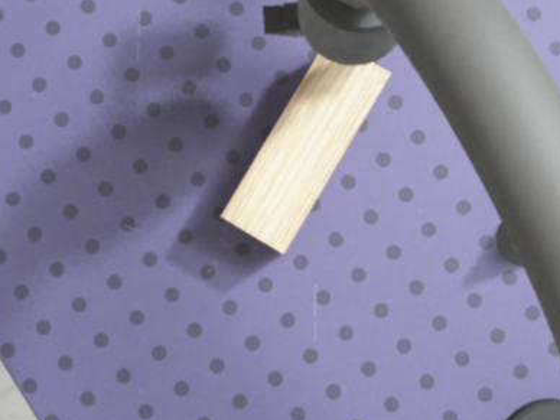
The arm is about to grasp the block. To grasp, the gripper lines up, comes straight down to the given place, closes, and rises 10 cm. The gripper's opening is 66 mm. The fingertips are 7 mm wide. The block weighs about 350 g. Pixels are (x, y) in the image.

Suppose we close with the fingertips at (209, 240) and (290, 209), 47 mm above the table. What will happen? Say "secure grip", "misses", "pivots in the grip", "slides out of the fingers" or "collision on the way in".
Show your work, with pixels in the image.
Way in: a finger hits the block at (290, 203).
Answer: collision on the way in
